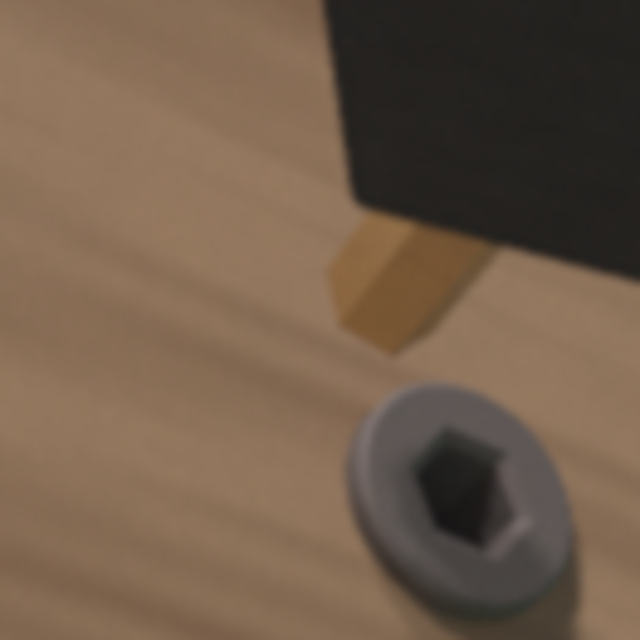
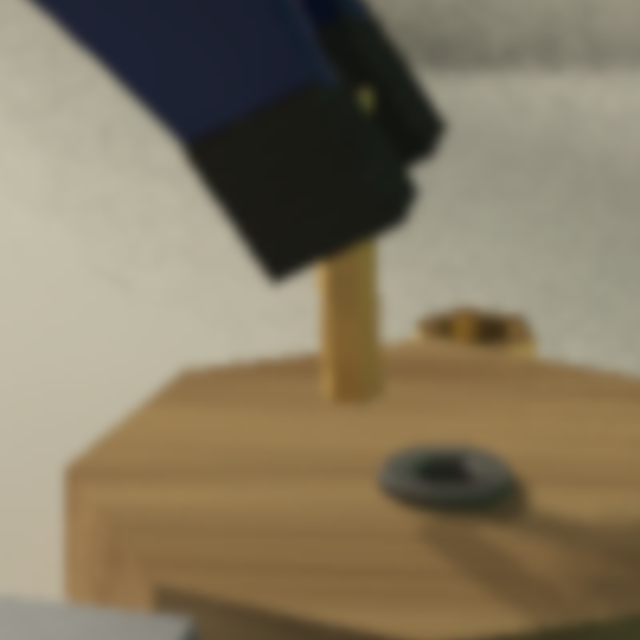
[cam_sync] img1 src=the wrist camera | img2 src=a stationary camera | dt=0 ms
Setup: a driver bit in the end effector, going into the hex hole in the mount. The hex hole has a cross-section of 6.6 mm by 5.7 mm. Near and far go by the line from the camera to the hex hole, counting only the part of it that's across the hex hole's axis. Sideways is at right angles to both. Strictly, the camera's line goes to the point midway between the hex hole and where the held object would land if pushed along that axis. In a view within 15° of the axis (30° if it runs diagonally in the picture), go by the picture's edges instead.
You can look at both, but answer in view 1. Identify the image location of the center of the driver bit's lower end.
x=376, y=306

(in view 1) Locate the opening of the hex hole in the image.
x=472, y=493

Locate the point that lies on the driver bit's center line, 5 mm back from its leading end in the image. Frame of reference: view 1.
x=418, y=253

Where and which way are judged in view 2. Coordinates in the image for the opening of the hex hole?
x=446, y=469

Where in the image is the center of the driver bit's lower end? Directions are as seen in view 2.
x=353, y=395

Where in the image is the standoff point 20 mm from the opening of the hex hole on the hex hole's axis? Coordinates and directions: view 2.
x=454, y=287

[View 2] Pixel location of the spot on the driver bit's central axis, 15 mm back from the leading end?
x=347, y=259

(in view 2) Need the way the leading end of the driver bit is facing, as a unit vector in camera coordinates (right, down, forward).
[0.09, 0.91, 0.41]

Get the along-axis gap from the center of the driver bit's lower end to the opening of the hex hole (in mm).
6 mm

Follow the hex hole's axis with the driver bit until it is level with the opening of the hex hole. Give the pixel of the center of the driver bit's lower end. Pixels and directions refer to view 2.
x=351, y=450

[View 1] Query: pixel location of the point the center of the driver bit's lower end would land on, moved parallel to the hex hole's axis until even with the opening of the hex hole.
x=321, y=364

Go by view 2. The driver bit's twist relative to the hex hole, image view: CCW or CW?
CW

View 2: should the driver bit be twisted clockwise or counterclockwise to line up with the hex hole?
counterclockwise

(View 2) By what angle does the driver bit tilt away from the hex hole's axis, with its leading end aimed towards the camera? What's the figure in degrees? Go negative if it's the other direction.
0

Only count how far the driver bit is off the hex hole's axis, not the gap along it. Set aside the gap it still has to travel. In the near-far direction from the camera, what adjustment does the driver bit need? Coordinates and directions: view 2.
Move it nearer the camera.
